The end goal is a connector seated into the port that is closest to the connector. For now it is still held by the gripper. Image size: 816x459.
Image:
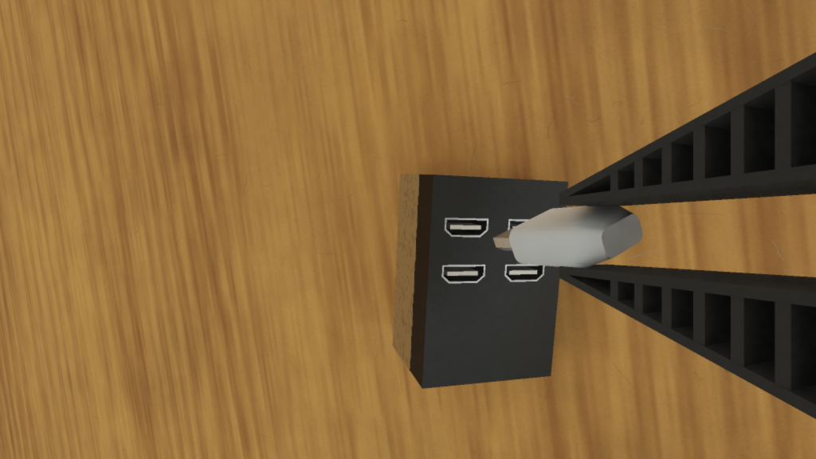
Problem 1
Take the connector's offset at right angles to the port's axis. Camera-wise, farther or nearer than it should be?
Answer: Farther
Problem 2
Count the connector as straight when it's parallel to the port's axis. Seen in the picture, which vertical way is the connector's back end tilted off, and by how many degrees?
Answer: Up, 9°
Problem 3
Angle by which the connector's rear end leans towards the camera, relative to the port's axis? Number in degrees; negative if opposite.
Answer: -6
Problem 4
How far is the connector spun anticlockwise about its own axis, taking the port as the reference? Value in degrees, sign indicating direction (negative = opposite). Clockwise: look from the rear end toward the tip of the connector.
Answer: 23
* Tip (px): [514, 235]
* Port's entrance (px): [466, 227]
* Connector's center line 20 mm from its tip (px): [569, 235]
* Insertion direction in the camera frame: [-0.29, -0.13, 0.95]
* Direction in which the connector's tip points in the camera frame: [-0.42, 0.00, 0.91]
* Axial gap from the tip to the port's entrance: 29.4 mm
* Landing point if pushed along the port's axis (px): [469, 224]
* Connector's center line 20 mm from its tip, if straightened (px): [559, 247]
